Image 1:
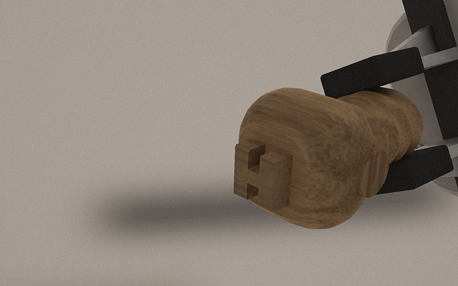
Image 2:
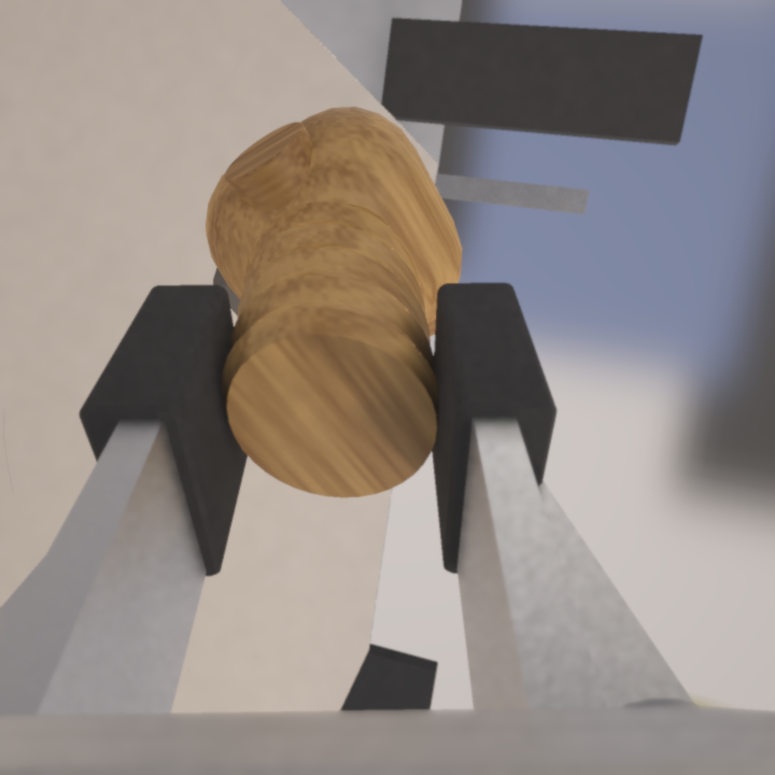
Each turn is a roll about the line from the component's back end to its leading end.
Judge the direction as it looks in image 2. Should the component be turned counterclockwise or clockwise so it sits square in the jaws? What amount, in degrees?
28.7 degrees clockwise
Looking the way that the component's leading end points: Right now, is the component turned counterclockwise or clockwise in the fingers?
counterclockwise
